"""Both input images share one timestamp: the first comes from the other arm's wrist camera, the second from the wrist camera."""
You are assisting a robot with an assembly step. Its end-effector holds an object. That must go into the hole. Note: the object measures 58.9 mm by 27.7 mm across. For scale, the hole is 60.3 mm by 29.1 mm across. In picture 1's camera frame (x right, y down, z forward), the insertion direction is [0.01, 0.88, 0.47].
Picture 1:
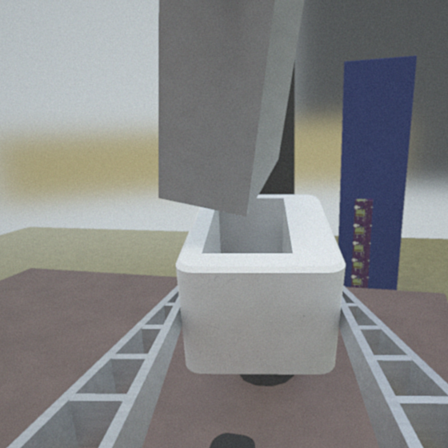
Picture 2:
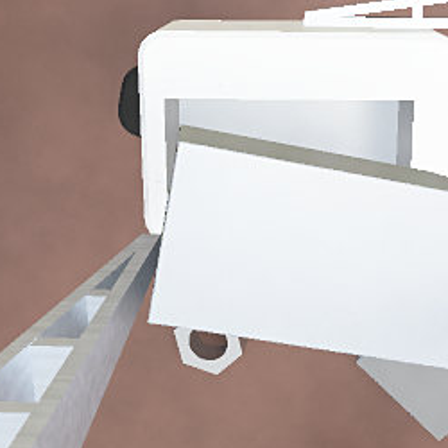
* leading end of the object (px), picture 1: [227, 176]
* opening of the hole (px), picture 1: [249, 221]
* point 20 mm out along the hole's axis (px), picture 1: [248, 168]
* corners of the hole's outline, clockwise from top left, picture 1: [218, 198], [283, 197], [293, 253], [201, 253]
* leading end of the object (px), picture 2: [297, 207]
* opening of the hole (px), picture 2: [289, 158]
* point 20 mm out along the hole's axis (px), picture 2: [289, 177]
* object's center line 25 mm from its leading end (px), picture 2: [311, 222]
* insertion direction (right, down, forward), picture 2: [-0.02, -0.31, 0.95]
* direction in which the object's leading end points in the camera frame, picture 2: [-0.13, -0.17, 0.98]
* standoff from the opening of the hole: 1.76 cm
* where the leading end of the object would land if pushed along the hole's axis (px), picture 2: [296, 189]
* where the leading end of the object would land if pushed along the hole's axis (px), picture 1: [228, 222]
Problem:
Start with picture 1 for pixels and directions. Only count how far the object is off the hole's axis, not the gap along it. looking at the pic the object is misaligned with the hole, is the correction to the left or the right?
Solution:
to the right
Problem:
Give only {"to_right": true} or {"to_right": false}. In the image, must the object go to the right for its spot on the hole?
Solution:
{"to_right": true}
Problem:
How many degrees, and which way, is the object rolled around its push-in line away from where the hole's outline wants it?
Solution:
11° clockwise.
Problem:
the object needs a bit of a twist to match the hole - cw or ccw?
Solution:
ccw
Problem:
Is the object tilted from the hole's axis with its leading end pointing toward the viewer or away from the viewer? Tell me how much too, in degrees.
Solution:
7 deg away
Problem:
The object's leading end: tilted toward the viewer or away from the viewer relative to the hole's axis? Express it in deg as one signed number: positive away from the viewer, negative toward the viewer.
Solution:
7
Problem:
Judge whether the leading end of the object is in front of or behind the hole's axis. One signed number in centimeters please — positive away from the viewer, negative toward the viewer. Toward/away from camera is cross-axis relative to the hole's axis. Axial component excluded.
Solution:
-0.14
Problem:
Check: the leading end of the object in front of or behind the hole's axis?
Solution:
in front
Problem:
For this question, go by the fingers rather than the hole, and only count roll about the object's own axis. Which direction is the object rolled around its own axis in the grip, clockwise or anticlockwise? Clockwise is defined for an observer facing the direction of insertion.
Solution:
clockwise
